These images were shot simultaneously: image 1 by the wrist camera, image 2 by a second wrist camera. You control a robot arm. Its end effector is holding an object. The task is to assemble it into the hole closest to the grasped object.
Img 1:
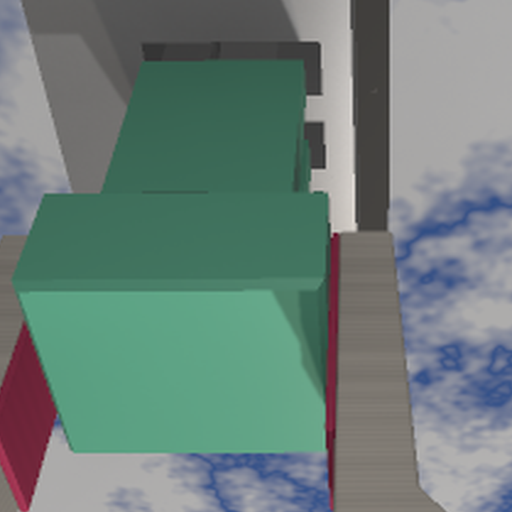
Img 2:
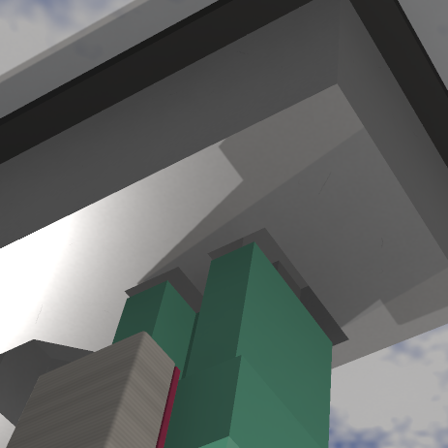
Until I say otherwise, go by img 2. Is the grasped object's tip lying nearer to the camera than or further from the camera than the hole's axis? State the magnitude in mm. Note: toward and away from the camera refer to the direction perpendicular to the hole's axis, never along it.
Nearer, 0.6 mm
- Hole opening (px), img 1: (238, 109)
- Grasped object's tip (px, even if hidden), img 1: (230, 116)
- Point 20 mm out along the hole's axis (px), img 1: (224, 193)
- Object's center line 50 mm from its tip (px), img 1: (185, 375)
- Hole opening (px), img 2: (238, 315)
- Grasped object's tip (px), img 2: (232, 317)
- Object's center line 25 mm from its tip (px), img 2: (213, 423)
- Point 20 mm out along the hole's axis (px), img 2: (225, 397)
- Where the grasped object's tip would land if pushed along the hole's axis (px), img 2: (232, 312)
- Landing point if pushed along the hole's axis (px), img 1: (231, 111)
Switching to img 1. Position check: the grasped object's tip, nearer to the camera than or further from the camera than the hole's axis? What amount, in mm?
Further, 0.8 mm
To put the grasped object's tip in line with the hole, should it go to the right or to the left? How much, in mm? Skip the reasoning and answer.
Right, 1.1 mm
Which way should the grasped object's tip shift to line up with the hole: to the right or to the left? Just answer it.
Right
